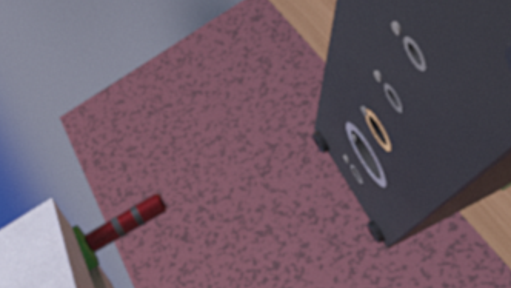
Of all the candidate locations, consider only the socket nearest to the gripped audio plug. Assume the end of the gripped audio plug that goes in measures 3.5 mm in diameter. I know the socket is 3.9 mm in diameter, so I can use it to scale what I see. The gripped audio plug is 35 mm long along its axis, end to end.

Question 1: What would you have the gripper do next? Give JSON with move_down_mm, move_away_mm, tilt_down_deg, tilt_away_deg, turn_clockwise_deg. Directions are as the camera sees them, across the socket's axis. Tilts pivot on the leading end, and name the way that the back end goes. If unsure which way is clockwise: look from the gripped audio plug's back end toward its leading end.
{"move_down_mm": 0.0, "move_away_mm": 0.0, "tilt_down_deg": 0, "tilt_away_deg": 0, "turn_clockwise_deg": 0}
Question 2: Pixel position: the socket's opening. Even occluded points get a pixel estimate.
(414,53)
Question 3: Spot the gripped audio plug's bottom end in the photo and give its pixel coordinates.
(163,200)
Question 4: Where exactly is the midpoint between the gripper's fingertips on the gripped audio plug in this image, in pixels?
(41,262)
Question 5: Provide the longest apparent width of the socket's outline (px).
26
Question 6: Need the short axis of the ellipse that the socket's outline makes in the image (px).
8
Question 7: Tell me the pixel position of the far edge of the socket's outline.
(411,55)
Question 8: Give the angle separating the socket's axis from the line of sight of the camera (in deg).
75
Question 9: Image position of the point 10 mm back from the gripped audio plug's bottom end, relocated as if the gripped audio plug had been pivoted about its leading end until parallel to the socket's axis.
(109,232)
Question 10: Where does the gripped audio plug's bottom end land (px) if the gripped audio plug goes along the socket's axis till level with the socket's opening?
(414,53)
